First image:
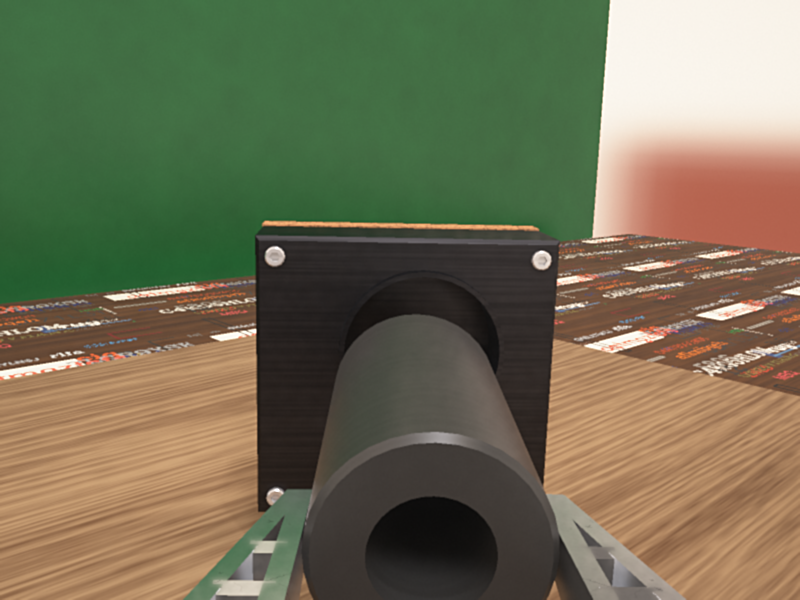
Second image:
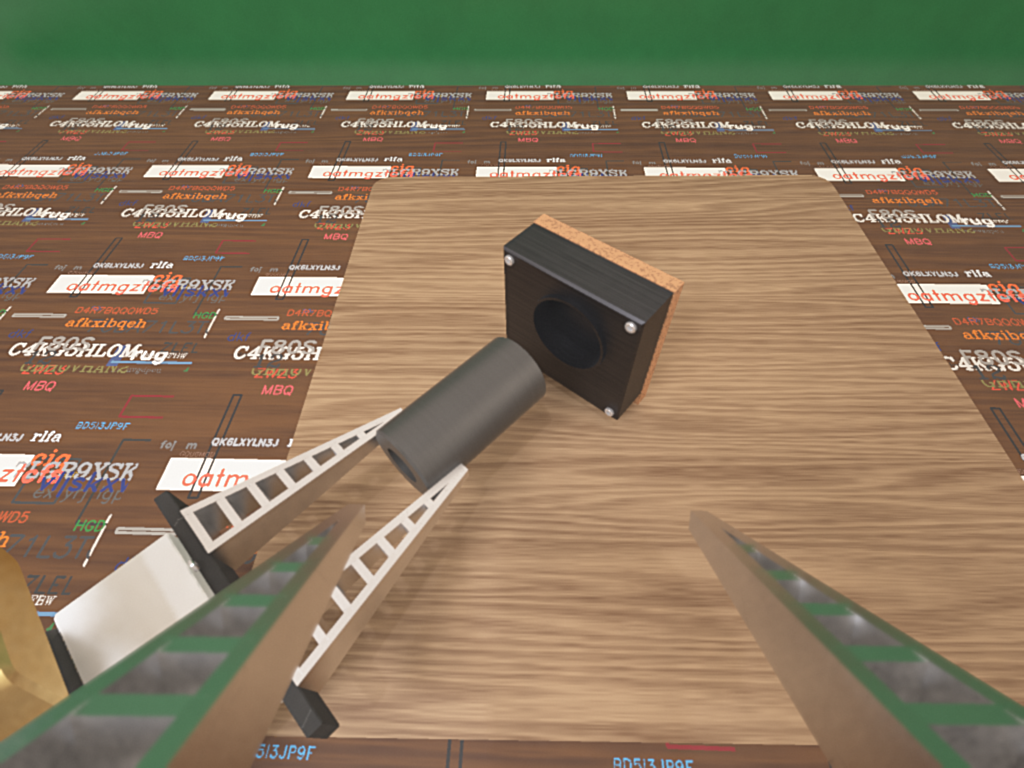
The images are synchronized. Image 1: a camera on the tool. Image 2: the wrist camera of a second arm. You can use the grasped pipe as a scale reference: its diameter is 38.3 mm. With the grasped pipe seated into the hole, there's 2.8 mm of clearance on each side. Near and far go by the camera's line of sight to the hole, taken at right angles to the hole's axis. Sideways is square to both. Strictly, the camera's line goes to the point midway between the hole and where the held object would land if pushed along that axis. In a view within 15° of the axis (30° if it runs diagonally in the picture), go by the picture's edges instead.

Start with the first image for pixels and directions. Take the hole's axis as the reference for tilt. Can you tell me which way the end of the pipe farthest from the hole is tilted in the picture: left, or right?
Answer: Left
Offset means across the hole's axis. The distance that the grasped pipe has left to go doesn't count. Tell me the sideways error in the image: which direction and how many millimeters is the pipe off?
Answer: Left, 5 mm
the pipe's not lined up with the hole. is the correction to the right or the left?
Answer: to the right
